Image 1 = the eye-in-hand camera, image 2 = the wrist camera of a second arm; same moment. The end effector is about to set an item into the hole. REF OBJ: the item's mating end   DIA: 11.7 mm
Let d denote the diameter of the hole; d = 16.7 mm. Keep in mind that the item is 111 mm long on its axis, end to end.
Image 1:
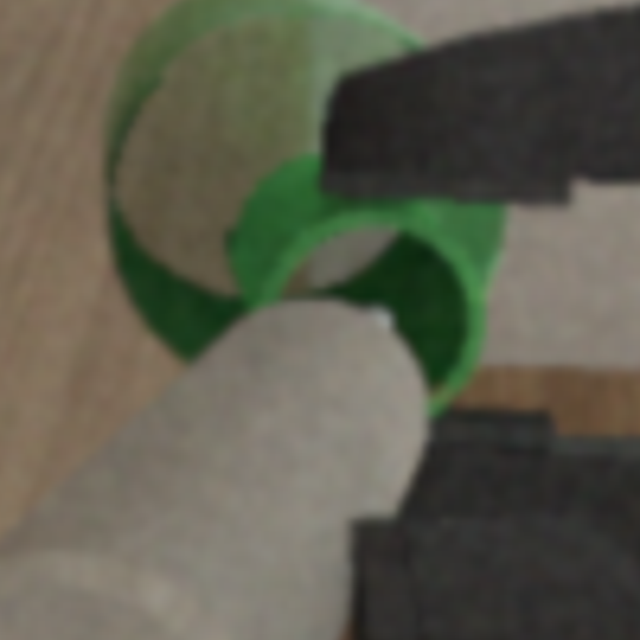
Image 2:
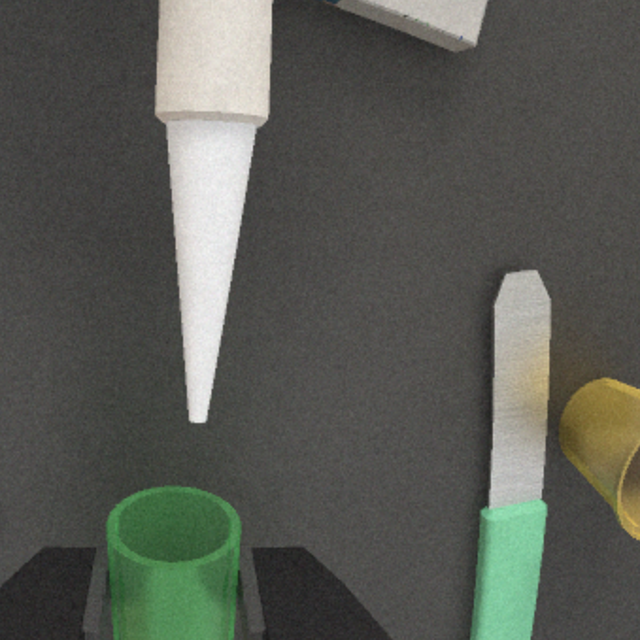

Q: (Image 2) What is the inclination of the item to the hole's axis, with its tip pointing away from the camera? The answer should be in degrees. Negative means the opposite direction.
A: -12.2
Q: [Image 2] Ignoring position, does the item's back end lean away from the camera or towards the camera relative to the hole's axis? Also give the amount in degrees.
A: Away, 12.2°
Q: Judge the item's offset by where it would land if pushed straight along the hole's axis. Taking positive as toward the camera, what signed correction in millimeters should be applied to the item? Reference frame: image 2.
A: +2 mm
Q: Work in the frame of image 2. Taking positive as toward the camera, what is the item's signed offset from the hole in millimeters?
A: -2 mm
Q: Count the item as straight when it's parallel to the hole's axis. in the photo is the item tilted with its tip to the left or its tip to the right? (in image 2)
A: left
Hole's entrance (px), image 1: (373, 323)
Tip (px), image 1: (375, 322)
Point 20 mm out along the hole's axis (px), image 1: (401, 372)
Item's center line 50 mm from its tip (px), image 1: (290, 441)
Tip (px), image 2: (197, 420)
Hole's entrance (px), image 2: (173, 524)
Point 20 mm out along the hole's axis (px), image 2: (173, 405)
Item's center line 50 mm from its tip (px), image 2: (214, 44)
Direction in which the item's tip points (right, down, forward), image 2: [-0.04, 0.99, 0.15]
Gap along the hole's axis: 17 mm
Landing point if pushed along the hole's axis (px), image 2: (195, 516)
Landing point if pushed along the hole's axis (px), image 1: (353, 285)
